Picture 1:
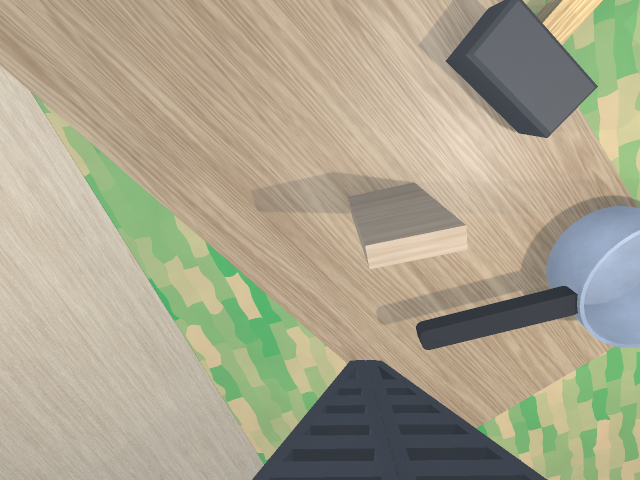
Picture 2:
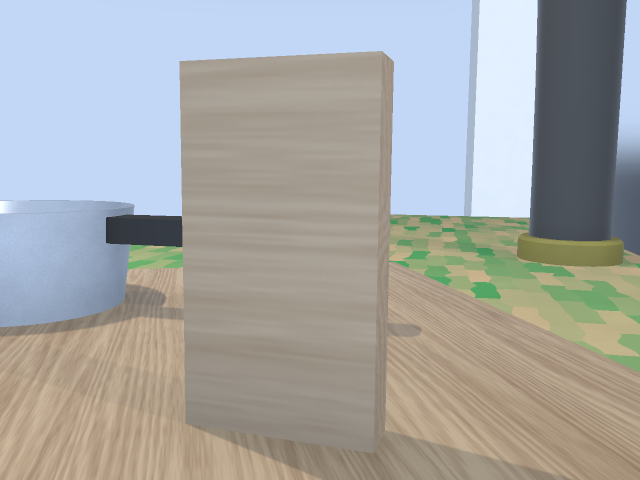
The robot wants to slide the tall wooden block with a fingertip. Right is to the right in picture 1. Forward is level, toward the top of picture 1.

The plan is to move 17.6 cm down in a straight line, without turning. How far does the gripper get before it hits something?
About 11.7 cm
